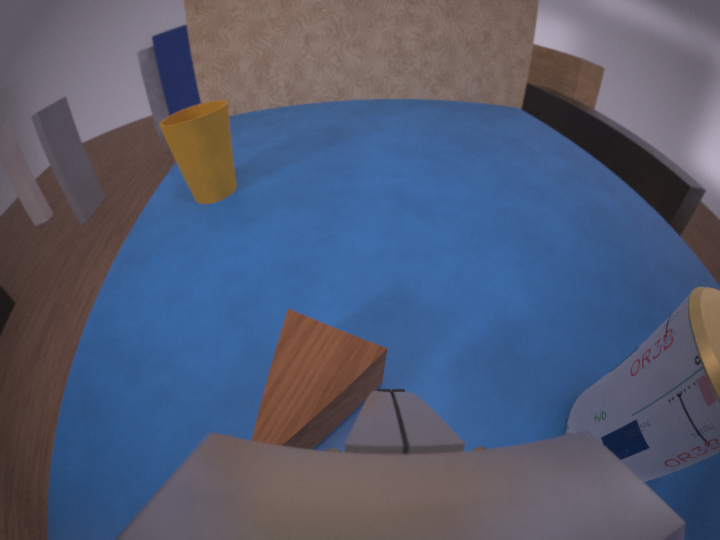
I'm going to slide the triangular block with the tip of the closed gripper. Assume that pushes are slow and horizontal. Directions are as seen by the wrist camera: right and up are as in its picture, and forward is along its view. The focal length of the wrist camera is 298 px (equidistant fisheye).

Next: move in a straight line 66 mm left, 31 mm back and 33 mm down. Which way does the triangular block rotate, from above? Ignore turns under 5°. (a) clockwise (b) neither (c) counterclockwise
b

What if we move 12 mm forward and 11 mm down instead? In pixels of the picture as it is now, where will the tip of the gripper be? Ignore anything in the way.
(387, 412)

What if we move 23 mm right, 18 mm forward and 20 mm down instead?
(430, 420)

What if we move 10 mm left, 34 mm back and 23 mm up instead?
(369, 384)

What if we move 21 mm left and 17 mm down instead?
(341, 436)

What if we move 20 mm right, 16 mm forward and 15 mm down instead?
(426, 412)

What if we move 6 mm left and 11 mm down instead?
(377, 424)
